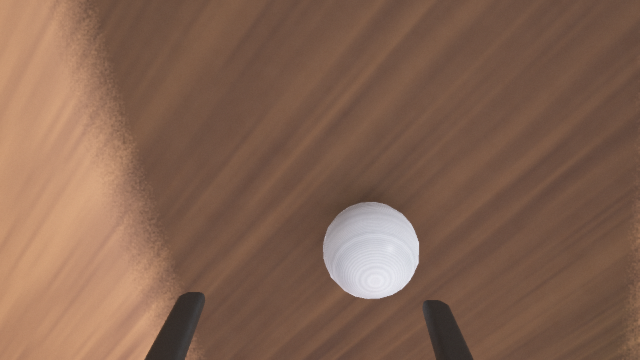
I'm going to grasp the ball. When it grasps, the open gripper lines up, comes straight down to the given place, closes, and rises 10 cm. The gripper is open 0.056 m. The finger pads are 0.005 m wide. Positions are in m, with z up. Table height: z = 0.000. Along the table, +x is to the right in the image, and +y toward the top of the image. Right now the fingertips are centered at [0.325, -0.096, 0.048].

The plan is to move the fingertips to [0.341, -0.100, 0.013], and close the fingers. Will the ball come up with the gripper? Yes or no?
Yes

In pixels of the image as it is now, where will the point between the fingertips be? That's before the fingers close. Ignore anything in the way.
[364, 240]

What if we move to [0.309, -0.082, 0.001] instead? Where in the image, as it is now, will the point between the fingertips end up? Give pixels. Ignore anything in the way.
[271, 175]

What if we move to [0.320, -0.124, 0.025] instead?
[300, 319]
